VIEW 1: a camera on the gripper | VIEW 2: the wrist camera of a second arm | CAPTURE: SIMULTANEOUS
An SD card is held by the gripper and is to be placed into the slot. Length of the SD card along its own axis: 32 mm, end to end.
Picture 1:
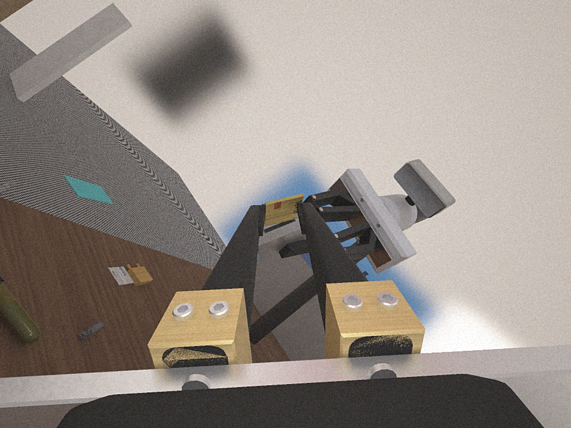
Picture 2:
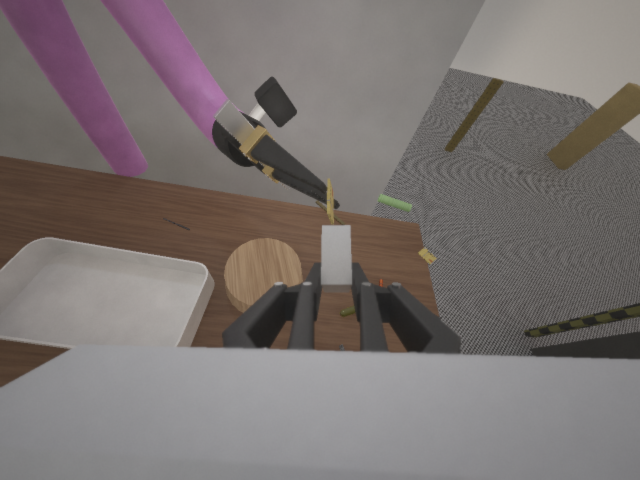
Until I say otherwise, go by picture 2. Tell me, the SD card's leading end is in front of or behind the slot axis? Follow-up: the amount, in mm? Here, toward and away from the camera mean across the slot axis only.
behind, 0.2 mm
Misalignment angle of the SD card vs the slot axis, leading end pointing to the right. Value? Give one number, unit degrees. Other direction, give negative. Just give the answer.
0.1
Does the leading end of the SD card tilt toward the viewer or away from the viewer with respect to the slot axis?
away
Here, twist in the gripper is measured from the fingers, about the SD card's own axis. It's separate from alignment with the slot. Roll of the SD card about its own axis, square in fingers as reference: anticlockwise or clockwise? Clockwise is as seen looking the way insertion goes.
anticlockwise
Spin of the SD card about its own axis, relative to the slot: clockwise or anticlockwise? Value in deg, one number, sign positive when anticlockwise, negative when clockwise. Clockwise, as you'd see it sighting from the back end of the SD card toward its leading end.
-6.7
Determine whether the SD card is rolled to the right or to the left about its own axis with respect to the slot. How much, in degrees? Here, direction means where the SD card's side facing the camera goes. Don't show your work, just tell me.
left, 6.7°
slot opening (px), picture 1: (279, 224)
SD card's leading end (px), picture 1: (281, 221)
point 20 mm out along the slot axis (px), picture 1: (279, 213)
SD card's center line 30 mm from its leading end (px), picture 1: (284, 200)
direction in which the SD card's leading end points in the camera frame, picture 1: [-0.08, 0.45, 0.89]
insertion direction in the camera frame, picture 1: [-0.03, 0.43, 0.90]
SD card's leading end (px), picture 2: (330, 219)
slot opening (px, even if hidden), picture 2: (334, 235)
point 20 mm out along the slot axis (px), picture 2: (334, 213)
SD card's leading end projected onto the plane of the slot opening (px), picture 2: (330, 235)
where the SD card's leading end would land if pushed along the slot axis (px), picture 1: (280, 228)
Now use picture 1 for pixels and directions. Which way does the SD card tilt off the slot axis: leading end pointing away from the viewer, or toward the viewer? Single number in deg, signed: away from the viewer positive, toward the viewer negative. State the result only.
-1.3
